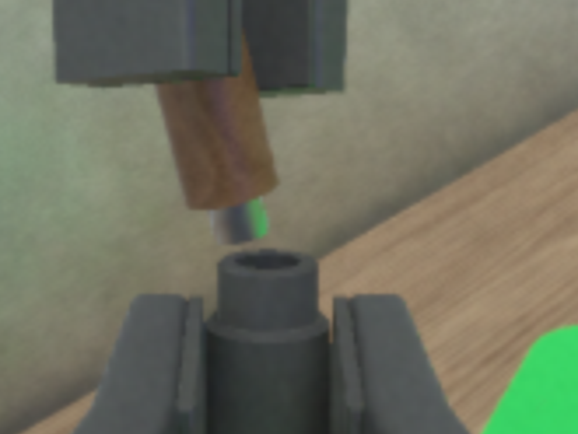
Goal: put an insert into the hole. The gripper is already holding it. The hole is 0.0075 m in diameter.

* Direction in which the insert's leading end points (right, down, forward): [0.23, 0.96, 0.17]
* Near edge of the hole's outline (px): [268, 268]
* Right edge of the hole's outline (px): [299, 260]
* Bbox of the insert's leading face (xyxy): [215, 224, 269, 246]
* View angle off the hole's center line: 76°
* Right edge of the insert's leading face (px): [269, 228]
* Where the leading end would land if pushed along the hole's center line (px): [242, 246]
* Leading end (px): [242, 235]
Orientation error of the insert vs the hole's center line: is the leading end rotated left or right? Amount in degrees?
Right, 13°
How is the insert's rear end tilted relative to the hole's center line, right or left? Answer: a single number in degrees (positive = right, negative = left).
-13
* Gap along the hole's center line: 1.4 mm
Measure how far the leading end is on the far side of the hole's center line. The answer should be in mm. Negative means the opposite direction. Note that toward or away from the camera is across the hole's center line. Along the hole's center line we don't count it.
7.2
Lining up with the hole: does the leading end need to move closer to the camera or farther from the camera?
Closer
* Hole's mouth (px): [267, 260]
